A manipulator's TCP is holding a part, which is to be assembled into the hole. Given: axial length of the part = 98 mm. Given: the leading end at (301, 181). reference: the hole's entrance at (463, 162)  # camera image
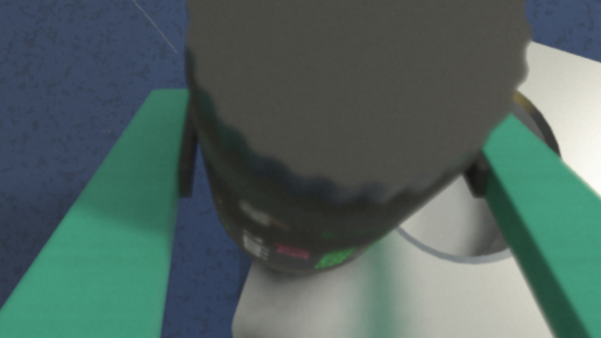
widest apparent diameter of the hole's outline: 191 px
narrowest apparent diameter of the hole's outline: 171 px
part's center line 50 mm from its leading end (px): (320, 124)
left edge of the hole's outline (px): (372, 162)
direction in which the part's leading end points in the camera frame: [0.00, 0.36, 0.93]
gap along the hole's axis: 2 mm
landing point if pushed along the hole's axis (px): (301, 183)
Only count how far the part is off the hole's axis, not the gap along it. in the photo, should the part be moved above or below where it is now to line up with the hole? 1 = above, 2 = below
1
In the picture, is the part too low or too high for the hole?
It's too low in the picture.
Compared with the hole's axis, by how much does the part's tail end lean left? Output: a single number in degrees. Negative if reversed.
0
